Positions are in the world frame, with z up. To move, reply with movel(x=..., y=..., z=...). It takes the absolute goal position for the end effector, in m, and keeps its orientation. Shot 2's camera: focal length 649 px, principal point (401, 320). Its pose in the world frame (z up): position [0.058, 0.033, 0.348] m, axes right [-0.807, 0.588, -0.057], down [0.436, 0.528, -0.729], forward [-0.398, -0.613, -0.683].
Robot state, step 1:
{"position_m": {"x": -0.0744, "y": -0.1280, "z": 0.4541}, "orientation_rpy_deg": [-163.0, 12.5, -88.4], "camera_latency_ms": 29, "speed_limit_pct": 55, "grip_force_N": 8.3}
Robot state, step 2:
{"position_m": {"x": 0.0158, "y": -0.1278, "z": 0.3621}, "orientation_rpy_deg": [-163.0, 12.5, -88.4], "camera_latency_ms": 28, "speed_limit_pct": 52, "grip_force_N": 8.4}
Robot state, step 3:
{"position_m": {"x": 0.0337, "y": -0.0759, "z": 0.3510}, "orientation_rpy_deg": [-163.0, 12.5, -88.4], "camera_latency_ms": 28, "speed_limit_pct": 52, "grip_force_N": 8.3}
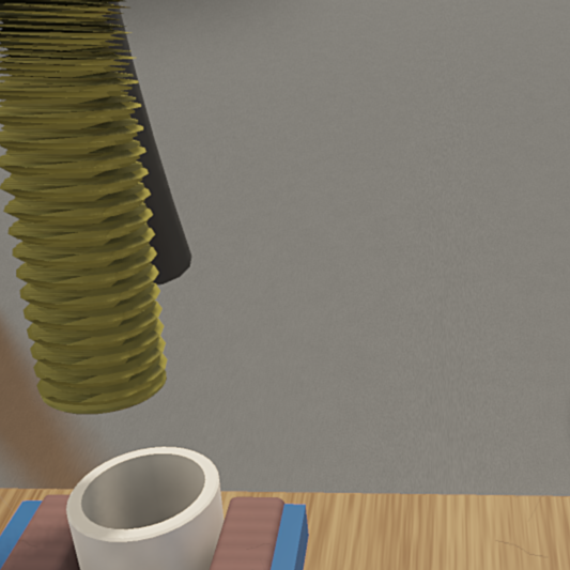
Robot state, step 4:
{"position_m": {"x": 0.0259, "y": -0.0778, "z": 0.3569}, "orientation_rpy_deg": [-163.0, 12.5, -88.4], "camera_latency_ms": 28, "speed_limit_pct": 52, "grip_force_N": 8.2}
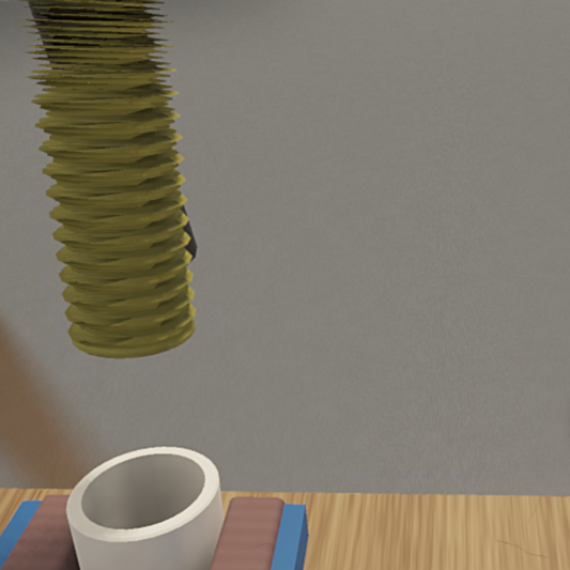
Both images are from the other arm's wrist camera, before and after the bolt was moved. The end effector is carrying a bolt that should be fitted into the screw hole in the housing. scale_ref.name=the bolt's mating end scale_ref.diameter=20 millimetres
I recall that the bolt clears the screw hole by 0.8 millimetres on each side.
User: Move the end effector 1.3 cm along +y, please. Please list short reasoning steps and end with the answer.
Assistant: Now at {"x": 0.0259, "y": -0.0778, "z": 0.3569}
Move by {"x": 0.0000, "y": 0.0130, "z": 0.0000}
x: 0.0259 + 0.0000 = 0.0259
y: -0.0778 + 0.0130 = -0.0648
z: 0.3569 + 0.0000 = 0.3569
Final answer: movel(x=0.0259, y=-0.0648, z=0.3569)
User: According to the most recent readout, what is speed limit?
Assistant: 52%
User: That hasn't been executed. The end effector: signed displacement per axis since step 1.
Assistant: {"x": 0.1003, "y": 0.0502, "z": -0.0972}
